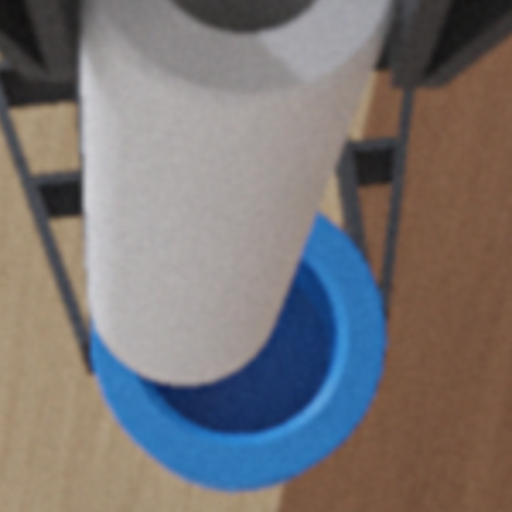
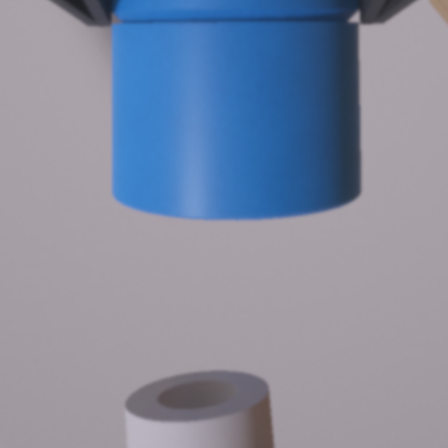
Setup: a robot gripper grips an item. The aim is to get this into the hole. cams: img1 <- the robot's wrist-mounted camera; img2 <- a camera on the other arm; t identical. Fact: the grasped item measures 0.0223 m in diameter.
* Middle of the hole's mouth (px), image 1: (238, 332)
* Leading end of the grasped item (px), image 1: (184, 288)
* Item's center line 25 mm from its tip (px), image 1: (195, 225)
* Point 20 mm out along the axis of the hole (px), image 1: (240, 314)
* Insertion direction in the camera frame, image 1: [0.00, 0.28, 0.96]
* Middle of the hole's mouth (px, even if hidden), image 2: (236, 190)
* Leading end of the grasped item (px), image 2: (197, 394)
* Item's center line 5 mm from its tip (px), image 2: (200, 429)
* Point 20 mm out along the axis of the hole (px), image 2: (237, 318)
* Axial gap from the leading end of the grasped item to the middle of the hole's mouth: 30.5 mm
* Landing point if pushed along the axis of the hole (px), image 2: (196, 194)
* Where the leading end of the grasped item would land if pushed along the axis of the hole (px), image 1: (189, 319)
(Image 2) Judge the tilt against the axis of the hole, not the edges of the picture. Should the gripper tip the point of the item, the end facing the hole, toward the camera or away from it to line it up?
Toward the camera
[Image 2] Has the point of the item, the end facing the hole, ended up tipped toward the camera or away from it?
Away from it
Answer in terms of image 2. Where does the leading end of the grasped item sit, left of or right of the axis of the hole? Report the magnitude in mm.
6.4 mm left
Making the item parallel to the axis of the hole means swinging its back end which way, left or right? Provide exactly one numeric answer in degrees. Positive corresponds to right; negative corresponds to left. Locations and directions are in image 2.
-4
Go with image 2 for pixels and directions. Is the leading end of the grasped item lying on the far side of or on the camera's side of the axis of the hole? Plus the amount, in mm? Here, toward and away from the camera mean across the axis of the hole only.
2.3 mm to the camera's side
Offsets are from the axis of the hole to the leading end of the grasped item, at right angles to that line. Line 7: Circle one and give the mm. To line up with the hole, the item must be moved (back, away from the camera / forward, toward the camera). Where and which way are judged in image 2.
Back, away from the camera, 2.3 mm
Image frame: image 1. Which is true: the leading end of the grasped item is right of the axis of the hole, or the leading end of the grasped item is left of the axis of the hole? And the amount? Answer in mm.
6.6 mm left
